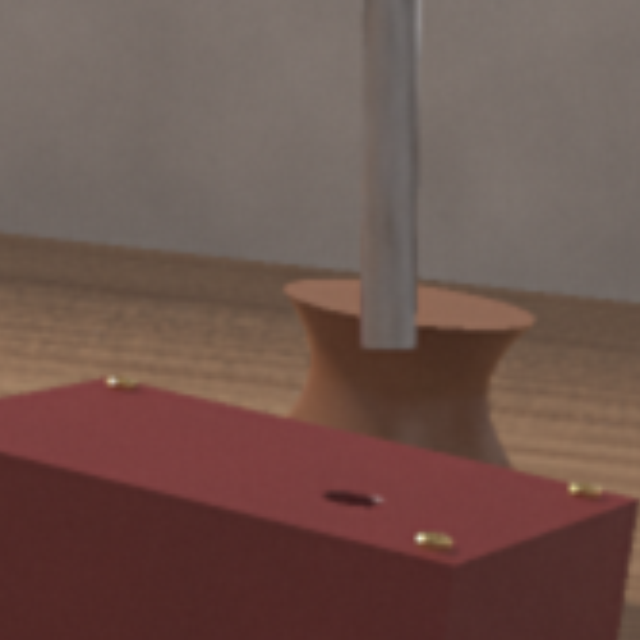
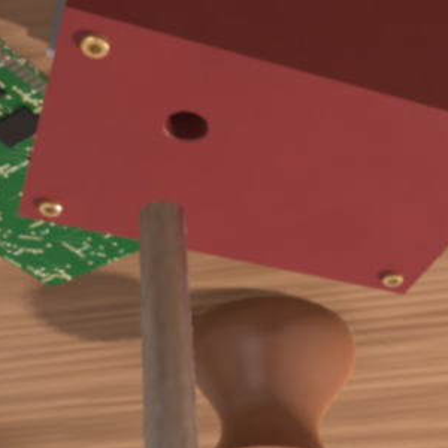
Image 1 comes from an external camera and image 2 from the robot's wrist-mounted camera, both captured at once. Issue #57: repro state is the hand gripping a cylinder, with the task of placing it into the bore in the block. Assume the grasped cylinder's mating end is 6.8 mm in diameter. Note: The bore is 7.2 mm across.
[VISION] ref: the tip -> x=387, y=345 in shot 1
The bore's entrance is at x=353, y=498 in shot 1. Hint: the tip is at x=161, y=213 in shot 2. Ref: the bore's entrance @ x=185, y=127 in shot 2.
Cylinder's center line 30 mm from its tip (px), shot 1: x=391, y=91
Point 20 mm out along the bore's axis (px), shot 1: x=374, y=338
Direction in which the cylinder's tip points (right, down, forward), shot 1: [0.00, 0.98, 0.21]
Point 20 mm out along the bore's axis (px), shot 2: x=176, y=224
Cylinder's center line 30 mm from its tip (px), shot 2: x=169, y=402
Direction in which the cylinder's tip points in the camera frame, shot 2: [-0.12, -0.79, 0.60]
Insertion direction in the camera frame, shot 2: [0.00, -0.78, 0.62]
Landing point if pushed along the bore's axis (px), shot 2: x=172, y=116
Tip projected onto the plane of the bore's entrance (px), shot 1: x=366, y=505
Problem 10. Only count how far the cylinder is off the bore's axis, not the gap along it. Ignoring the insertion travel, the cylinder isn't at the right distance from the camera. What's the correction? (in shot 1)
Move it farther from the camera.
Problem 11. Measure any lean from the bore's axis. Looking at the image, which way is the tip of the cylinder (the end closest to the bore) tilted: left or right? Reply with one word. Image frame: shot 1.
right
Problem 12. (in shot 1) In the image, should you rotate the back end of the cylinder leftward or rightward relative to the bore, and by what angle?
Rightward, 7°
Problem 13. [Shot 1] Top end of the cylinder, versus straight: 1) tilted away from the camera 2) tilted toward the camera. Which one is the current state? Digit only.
1
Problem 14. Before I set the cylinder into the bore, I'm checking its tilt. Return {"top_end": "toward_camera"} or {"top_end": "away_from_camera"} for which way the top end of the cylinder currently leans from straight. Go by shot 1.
{"top_end": "away_from_camera"}
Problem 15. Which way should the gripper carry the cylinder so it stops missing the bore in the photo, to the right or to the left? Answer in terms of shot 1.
It should carry it to the left.
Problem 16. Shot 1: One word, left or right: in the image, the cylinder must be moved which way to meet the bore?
left
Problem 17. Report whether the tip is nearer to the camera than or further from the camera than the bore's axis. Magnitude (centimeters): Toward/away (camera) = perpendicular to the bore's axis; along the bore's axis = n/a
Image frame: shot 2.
Nearer, 0.22 cm
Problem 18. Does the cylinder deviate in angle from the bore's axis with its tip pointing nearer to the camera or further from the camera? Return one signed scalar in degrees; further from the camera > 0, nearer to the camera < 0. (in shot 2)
0
